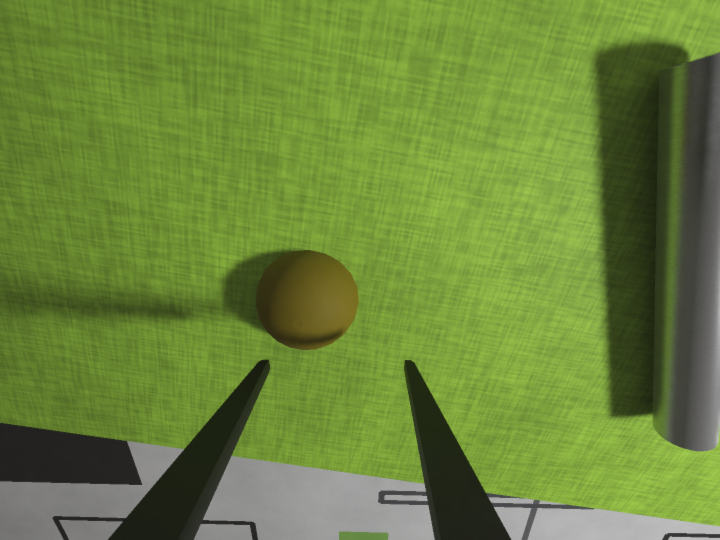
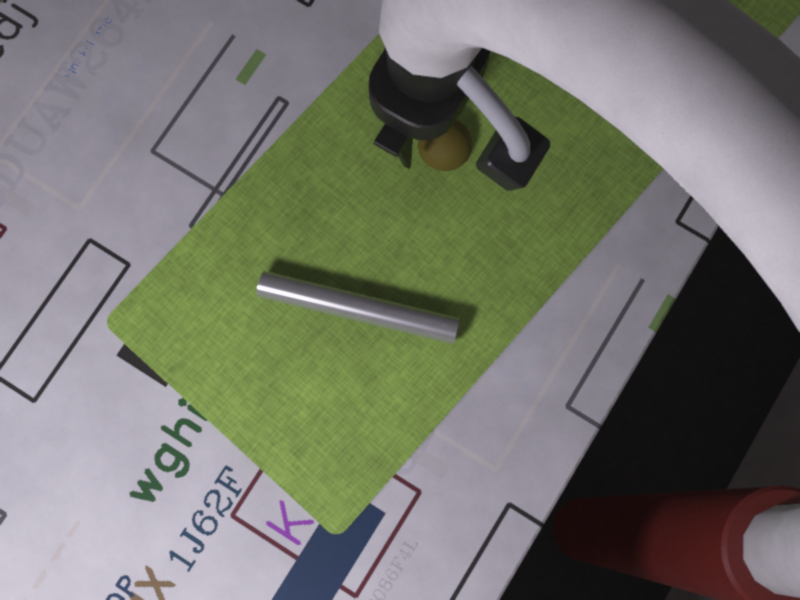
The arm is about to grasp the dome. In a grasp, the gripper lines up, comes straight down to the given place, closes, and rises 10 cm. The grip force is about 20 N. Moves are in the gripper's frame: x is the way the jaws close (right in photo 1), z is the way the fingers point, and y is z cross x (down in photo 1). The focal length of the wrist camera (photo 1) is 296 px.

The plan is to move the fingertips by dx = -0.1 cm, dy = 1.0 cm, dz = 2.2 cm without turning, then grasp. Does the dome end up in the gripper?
No.
